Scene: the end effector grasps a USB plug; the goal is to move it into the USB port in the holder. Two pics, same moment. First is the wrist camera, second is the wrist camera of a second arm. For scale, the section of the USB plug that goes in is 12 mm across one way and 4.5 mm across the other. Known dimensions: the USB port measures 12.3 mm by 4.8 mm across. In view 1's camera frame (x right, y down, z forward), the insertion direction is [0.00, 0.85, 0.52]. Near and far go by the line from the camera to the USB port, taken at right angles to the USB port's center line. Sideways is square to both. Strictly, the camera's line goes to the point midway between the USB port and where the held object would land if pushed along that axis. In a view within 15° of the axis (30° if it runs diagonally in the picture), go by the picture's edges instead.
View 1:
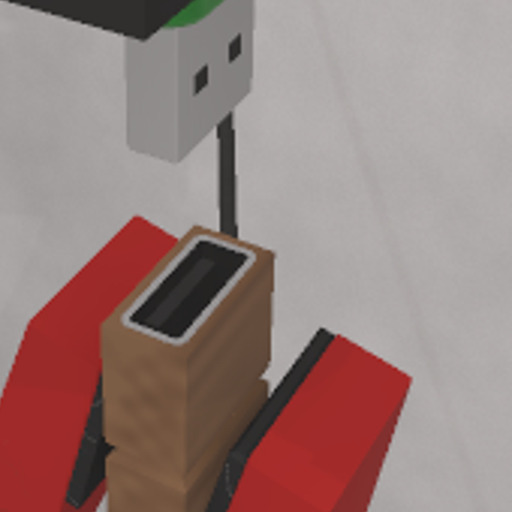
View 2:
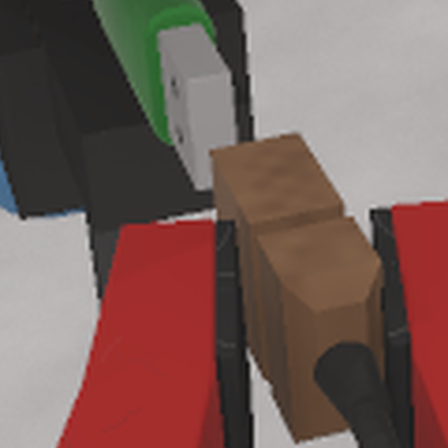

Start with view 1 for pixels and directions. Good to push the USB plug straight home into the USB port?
Yes. It's lined up and straight, so push it straight in.
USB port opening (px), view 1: [190, 287]
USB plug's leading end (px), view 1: [191, 120]
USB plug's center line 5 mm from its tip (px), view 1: [191, 64]
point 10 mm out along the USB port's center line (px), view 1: [191, 189]
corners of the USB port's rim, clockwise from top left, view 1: [201, 238], [250, 256], [178, 340], [127, 320]
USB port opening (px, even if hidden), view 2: [261, 217]
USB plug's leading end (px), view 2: [214, 133]
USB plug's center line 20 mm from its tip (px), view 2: [166, 48]
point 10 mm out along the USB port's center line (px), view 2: [231, 165]
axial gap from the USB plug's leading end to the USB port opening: 16.6 mm
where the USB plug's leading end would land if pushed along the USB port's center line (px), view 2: [261, 217]
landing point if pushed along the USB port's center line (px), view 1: [190, 287]
